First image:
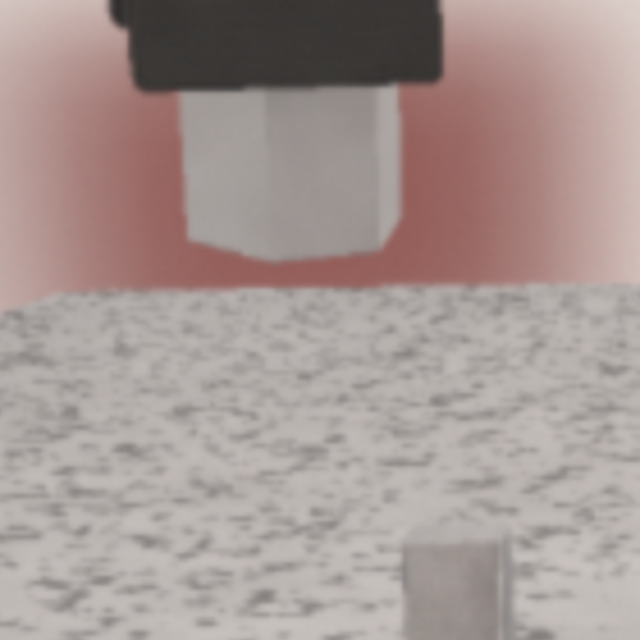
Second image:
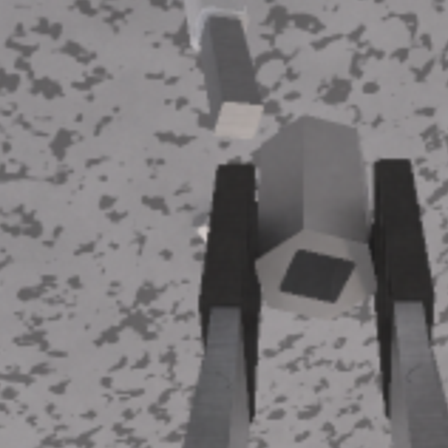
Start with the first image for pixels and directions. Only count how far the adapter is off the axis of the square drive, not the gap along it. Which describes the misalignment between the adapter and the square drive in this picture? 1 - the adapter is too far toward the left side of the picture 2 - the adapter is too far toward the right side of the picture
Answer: 1
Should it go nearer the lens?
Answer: Yes
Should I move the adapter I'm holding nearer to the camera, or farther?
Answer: I should move it nearer.
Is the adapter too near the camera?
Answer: No
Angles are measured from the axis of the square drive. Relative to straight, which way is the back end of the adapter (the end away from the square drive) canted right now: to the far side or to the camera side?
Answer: Camera side
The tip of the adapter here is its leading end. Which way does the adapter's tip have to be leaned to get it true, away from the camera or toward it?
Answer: Toward
